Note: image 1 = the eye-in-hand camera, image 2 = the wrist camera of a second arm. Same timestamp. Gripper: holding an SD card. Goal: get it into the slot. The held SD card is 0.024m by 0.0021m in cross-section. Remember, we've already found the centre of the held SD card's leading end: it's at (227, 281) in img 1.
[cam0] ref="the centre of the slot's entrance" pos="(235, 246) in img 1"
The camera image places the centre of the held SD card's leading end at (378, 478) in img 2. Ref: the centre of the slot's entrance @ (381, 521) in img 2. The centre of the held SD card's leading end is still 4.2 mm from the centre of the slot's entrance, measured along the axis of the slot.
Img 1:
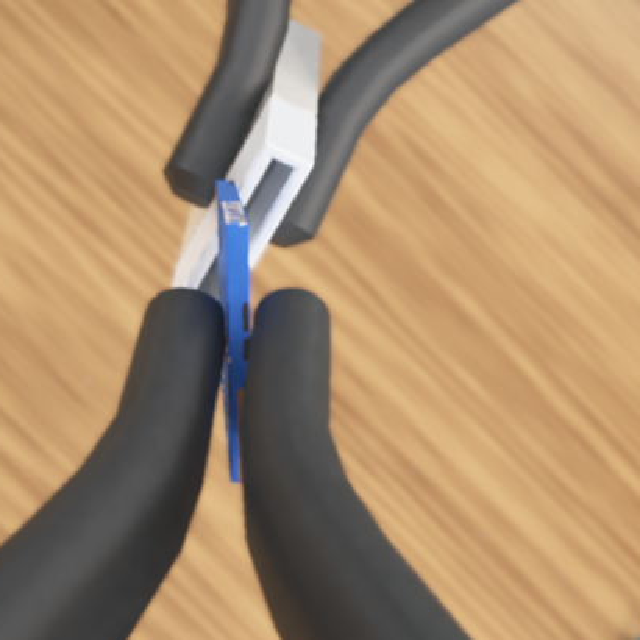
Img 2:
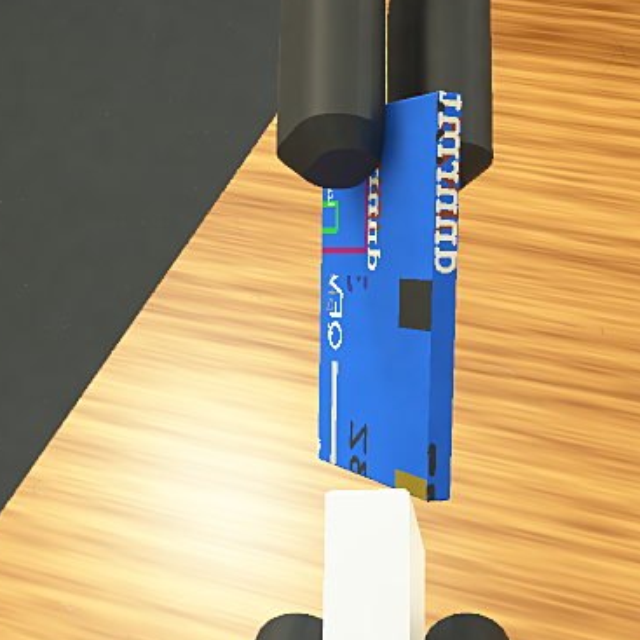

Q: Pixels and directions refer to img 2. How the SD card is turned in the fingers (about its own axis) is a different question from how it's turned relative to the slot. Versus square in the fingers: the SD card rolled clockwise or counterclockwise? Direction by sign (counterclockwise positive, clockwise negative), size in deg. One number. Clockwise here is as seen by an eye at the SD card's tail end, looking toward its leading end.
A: 1
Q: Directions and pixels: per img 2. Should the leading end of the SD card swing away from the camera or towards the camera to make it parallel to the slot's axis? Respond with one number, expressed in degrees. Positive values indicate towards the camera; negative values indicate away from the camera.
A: 21
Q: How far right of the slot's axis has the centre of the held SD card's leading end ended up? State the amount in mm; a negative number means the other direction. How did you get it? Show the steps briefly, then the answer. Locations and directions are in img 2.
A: Leading end at (378, 478), slot at (381, 521)
Gap along the axis ≈ 4.2 mm
Pushed straight in, it lands at (377, 525)
Its miss has a component of 3.2 px left
Scale that way ≈ 11.65 px/mm
Offset = 3.2 / 11.65 = 0.3 mm
Answer: -0.3
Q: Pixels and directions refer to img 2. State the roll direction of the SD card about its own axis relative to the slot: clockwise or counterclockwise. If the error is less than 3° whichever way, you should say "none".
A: Counterclockwise
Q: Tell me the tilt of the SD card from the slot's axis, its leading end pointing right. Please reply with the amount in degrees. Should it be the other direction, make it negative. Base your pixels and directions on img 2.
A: -1
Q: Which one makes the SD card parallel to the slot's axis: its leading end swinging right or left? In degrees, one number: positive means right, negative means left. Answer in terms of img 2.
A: 1
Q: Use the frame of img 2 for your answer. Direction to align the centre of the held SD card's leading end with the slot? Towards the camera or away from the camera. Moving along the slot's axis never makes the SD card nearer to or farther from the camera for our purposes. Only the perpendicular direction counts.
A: Towards
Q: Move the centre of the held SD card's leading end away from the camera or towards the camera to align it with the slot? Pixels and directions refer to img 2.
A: Towards
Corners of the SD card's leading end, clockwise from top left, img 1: (216, 180), (234, 179), (238, 380), (220, 381)
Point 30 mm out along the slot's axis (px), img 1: (209, 402)
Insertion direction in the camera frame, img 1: [0.01, -0.41, 0.91]
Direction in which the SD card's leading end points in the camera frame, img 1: [-0.12, -0.07, 0.99]
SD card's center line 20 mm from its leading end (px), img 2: (383, 249)
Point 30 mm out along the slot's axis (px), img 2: (383, 195)
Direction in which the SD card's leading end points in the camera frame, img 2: [-0.03, 0.99, 0.12]
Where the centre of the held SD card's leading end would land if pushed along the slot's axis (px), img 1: (230, 262)
